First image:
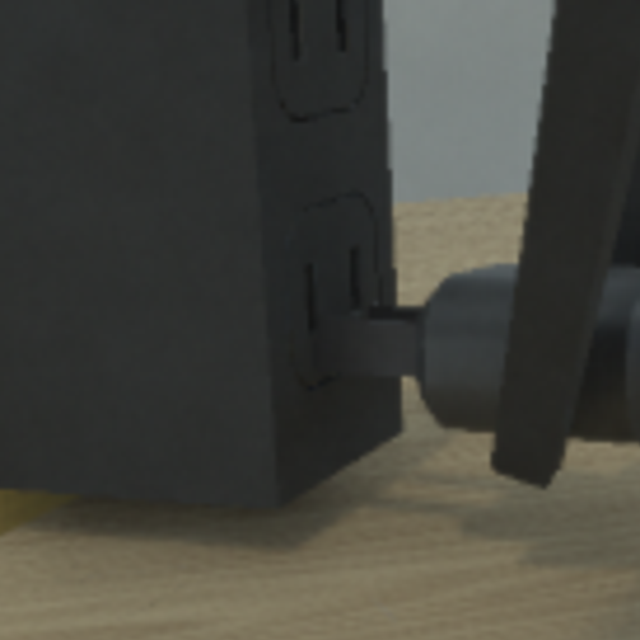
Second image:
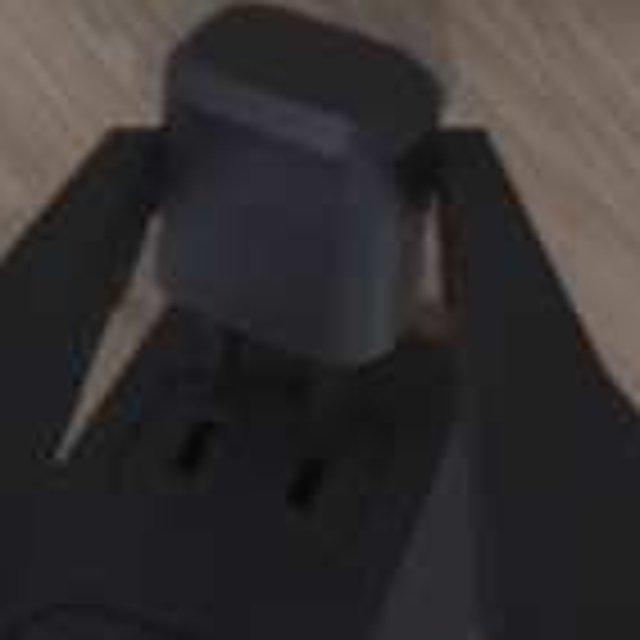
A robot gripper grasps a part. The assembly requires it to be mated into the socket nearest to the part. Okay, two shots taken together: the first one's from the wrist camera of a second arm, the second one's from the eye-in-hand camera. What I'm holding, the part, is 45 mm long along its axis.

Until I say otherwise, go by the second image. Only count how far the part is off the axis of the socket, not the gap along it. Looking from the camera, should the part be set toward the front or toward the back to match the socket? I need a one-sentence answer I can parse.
It should be set toward the front.
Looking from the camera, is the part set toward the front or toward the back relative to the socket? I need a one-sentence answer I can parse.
It is set toward the back.
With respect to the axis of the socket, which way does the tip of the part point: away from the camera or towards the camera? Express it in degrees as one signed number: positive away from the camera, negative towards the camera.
2.8
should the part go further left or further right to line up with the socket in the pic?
further left
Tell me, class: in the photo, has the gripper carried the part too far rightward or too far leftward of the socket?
It has carried it too far rightward.
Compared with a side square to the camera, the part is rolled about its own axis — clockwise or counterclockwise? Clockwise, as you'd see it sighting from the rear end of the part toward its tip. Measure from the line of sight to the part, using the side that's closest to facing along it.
clockwise
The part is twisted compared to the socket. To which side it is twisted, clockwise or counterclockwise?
Clockwise
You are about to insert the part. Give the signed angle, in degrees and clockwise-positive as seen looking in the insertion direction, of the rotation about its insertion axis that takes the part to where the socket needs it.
-3.7°
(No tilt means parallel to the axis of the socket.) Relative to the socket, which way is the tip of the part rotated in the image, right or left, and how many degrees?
Left, 5.4 degrees
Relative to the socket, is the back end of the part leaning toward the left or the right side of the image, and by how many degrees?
Toward the right side, 5.4 degrees
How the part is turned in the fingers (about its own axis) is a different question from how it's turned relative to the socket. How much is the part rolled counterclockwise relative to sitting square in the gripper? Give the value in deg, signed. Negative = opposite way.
-23.3
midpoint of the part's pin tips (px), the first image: (344, 337)
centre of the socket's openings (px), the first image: (335, 288)
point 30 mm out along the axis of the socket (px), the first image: (571, 294)
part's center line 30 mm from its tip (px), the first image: (569, 350)
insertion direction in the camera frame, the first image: [-0.92, -0.06, 0.40]
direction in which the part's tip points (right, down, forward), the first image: [-0.87, -0.08, 0.49]
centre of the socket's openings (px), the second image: (252, 458)
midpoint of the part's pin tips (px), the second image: (274, 410)
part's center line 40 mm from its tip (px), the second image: (302, 102)
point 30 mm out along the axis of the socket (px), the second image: (242, 219)
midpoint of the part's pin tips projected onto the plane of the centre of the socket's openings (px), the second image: (274, 417)
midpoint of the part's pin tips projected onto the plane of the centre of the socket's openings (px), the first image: (337, 336)
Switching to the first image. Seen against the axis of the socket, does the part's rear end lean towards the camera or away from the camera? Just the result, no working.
towards
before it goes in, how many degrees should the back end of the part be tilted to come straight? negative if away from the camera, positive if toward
-6.0°
